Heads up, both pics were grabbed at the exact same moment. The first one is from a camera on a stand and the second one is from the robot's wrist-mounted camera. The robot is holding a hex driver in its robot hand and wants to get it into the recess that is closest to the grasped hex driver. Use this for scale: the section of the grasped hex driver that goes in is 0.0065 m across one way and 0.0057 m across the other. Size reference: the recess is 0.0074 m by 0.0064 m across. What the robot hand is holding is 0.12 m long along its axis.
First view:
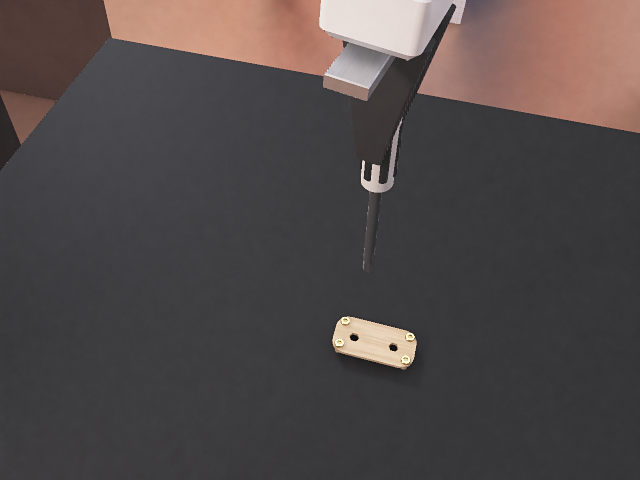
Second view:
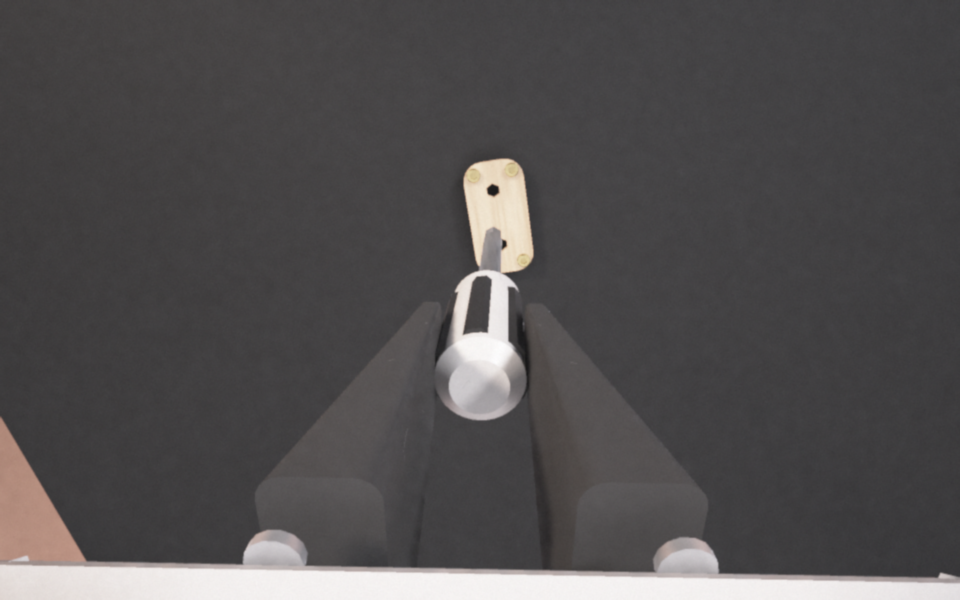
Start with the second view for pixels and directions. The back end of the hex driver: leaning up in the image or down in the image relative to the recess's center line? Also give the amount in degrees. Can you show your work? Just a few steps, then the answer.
Leading end at [493, 234]
50 mm back along its center line: [489, 273]
If it were straight, that would be at [494, 280]
The difference has a component of 7.5 px up in the image
At about 3.21 px/mm, that's 7.5 / 3.21 = 2.3 mm
Its back end leans asin(2.3 / 50) = 3° that way, so its leading end points down in the image
Answer: 3° up
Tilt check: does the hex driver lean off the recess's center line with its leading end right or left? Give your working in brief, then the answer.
Leading end at [493, 234]
50 mm back along its center line: [489, 273]
If it were straight, that would be at [494, 280]
The difference has a component of 5.2 px left
At about 3.41 px/mm, that's 5.2 / 3.41 = 1.5 mm
Its back end leans asin(1.5 / 50) = 2° that way, so its leading end points right
Answer: Right
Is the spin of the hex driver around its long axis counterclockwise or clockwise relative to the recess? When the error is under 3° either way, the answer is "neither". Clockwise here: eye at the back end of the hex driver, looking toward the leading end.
Clockwise
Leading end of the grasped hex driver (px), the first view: [367, 268]
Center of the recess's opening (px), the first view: [354, 337]
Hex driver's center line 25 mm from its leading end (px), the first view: [370, 243]
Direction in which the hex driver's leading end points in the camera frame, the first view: [0.00, 0.64, 0.77]
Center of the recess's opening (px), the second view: [493, 190]
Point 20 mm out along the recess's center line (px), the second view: [493, 199]
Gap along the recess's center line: 81.0 mm
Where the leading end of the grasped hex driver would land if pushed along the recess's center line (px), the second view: [491, 190]
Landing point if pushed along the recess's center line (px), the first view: [354, 337]
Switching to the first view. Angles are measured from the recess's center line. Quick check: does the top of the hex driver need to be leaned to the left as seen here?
No.
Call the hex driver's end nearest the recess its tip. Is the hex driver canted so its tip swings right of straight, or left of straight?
Right
